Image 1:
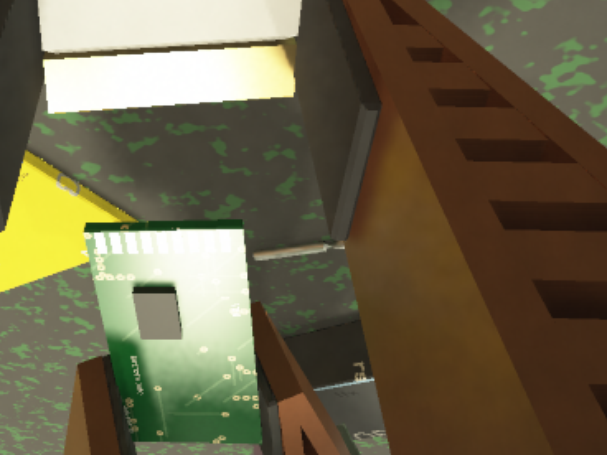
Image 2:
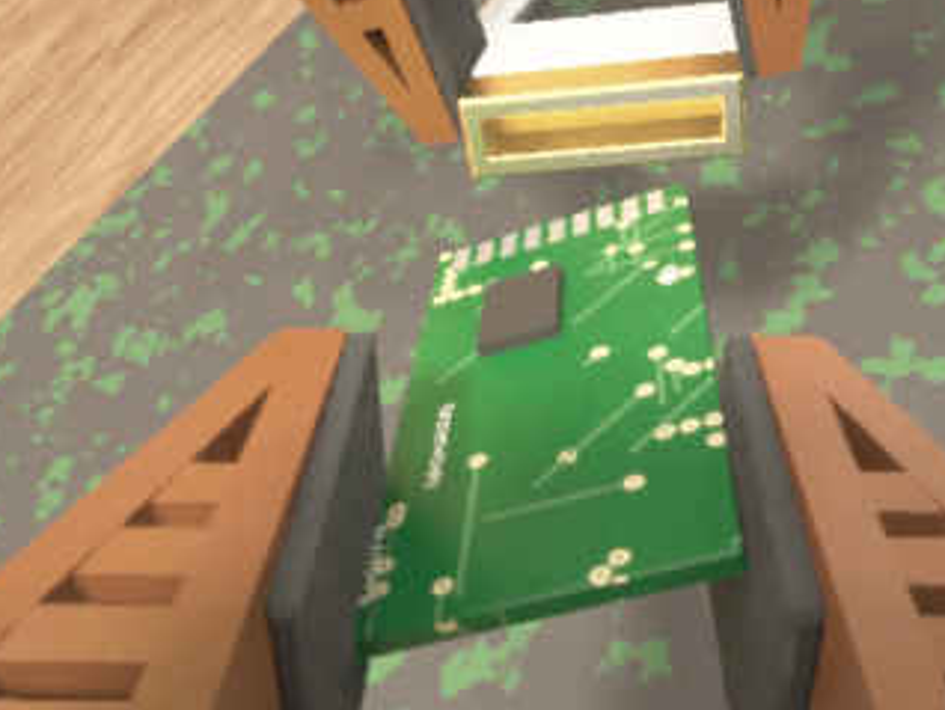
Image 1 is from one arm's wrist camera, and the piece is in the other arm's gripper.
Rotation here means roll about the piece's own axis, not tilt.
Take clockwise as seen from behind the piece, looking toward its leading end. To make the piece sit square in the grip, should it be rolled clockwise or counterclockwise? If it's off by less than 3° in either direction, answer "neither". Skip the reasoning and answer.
clockwise
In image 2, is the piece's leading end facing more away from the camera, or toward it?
away
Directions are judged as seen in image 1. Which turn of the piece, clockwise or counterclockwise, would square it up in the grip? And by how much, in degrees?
counterclockwise, 19.6°
